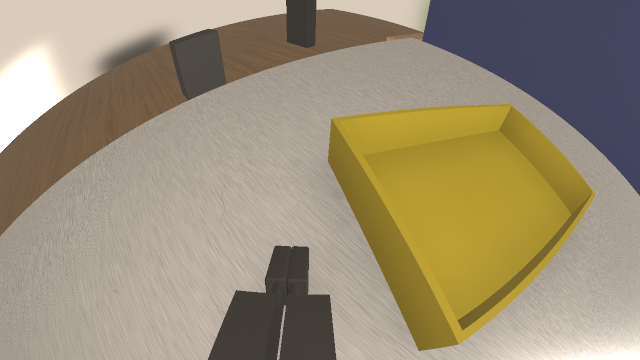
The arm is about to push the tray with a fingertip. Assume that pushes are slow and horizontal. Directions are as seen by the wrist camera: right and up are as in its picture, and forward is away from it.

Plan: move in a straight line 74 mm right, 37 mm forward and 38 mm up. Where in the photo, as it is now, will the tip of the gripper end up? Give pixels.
[408, 183]

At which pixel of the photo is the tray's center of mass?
[491, 186]

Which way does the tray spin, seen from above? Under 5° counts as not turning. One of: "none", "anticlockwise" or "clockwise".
clockwise
